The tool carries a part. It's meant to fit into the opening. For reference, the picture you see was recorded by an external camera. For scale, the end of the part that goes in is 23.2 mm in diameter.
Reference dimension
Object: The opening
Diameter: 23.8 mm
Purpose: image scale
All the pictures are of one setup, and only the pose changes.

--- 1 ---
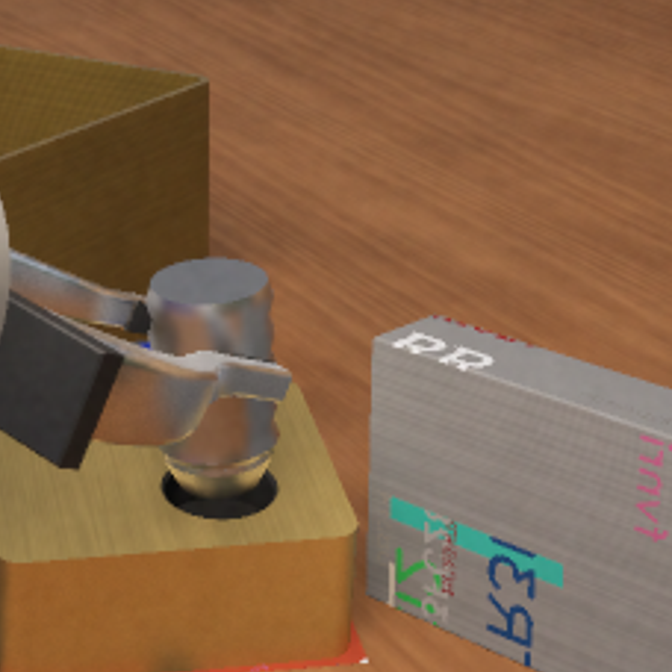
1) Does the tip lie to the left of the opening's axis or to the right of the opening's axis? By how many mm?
Left, 0.1 mm
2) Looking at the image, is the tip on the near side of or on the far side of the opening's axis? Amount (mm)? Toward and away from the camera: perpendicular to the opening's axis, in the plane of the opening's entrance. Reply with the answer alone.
0.0 mm
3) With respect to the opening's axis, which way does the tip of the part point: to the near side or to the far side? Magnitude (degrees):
Near side, 4 degrees

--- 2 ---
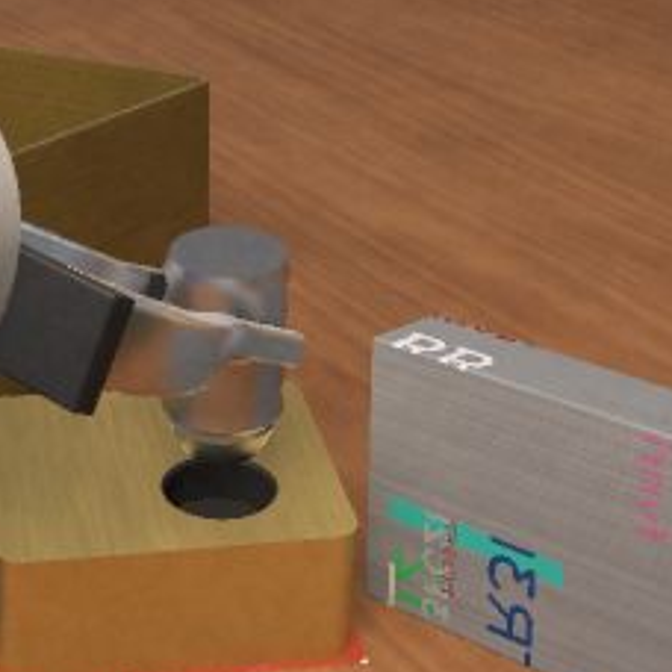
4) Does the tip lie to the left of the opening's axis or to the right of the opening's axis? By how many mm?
Right, 0.1 mm
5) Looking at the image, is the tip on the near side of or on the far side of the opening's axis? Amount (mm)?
Far side, 6.7 mm
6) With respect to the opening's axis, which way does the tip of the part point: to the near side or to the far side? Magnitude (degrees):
0 degrees

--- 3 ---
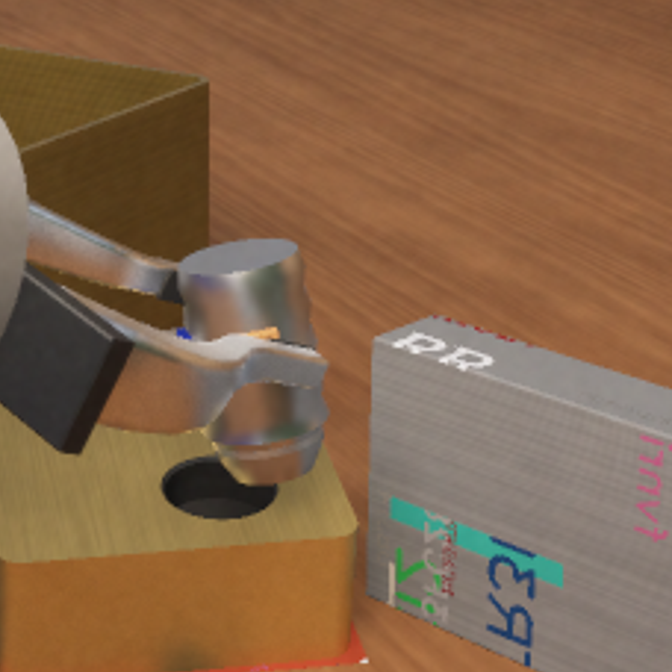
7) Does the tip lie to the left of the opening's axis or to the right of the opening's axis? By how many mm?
Right, 11.4 mm
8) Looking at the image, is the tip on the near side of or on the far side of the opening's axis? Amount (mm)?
Near side, 11.2 mm
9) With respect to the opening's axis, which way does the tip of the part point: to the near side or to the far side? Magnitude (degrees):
Near side, 11 degrees

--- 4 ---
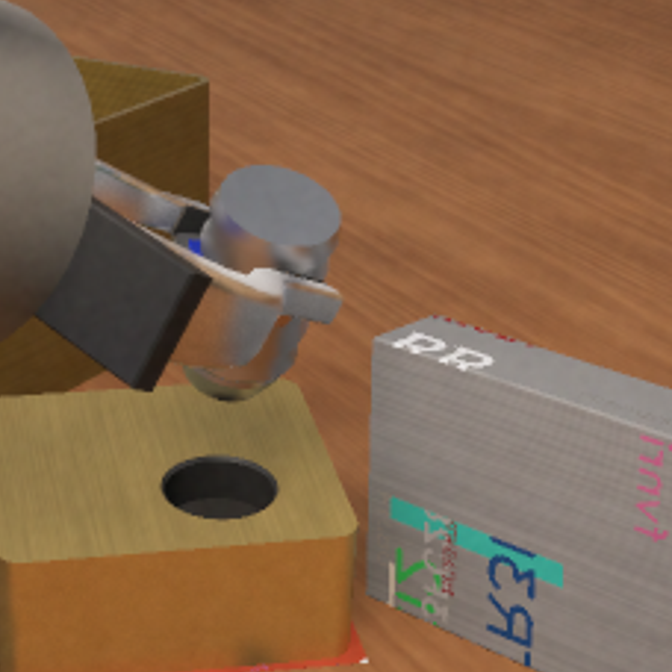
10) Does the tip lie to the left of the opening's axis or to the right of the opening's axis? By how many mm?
0.0 mm
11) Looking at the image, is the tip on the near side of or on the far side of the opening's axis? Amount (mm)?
0.0 mm
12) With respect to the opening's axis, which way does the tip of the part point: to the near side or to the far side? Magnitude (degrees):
Far side, 13 degrees

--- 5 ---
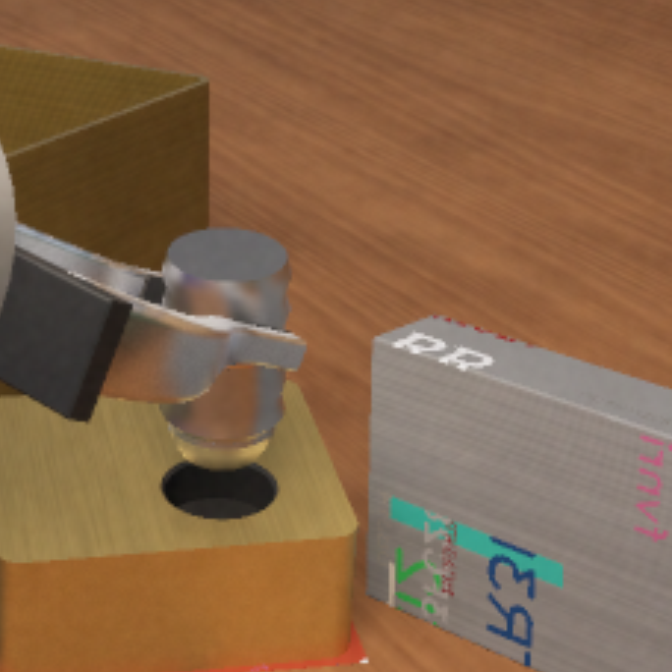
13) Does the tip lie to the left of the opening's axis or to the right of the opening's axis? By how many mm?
0.0 mm
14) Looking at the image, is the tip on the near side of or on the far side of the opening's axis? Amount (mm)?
0.0 mm
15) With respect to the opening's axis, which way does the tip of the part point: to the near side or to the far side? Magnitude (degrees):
0 degrees

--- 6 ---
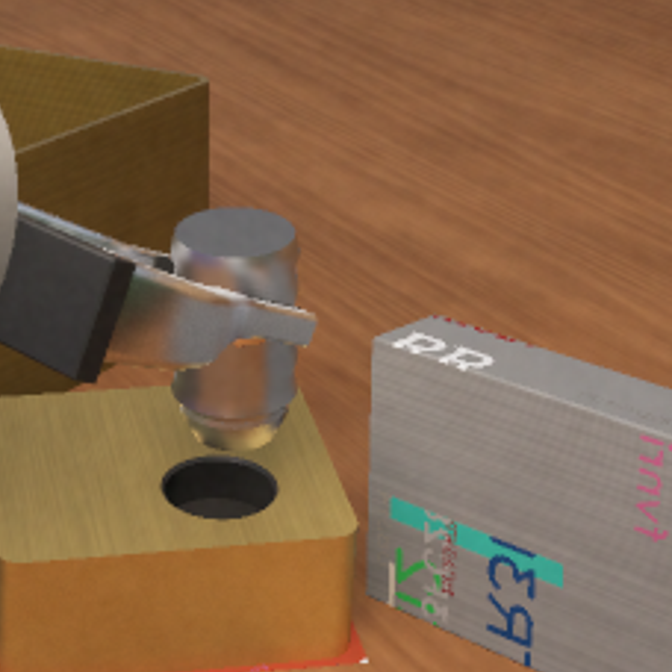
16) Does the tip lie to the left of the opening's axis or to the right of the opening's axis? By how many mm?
Right, 2.7 mm
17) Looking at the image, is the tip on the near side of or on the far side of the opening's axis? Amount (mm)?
Near side, 0.3 mm
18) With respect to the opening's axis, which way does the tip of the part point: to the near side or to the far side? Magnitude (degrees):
Near side, 1 degree
